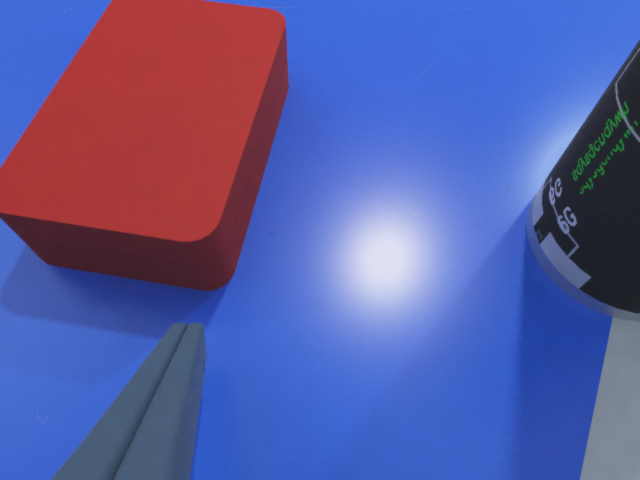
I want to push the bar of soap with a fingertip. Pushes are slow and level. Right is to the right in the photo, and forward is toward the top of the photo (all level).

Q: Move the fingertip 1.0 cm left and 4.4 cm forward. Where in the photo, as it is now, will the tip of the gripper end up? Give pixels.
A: [177, 189]

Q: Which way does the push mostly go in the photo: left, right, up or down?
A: up

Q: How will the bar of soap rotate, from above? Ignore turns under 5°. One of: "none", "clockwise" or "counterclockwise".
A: none
